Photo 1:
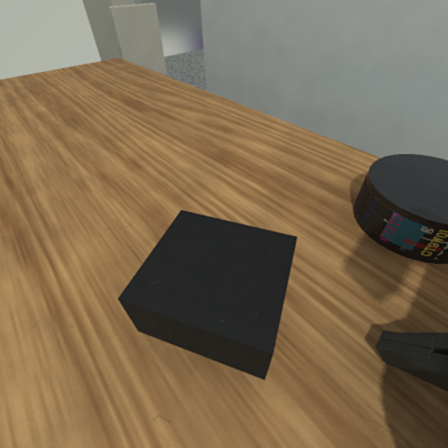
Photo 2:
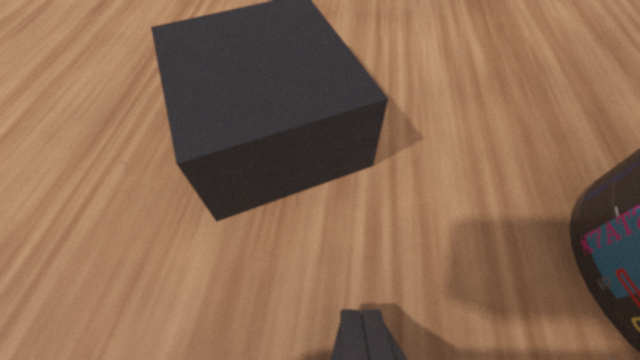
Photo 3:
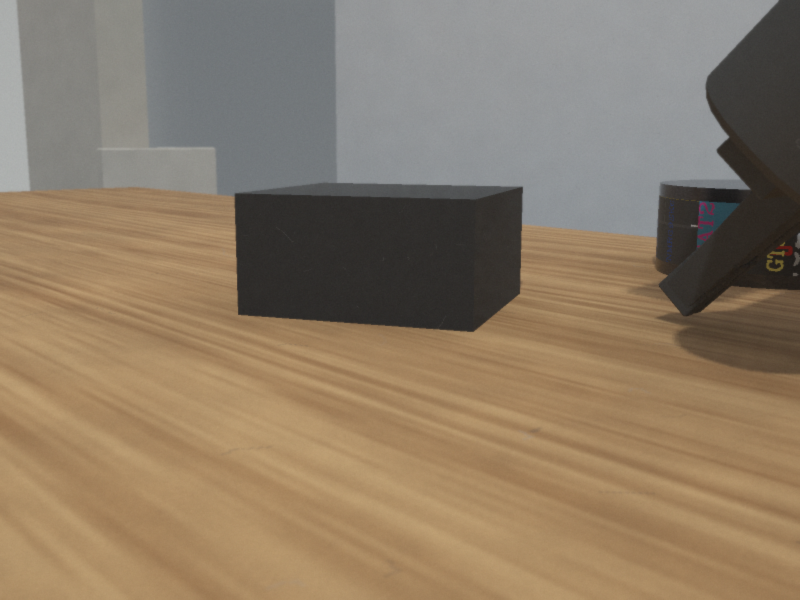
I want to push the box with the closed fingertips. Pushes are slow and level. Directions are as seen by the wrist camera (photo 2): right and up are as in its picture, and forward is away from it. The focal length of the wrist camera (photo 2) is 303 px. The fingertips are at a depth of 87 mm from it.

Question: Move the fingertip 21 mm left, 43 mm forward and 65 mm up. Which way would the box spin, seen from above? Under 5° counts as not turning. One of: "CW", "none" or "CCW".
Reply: CCW

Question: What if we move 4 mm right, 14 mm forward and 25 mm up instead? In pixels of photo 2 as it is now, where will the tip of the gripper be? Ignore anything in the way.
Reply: (365, 231)

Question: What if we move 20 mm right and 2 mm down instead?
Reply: (429, 334)

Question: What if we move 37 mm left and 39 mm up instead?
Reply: (229, 189)
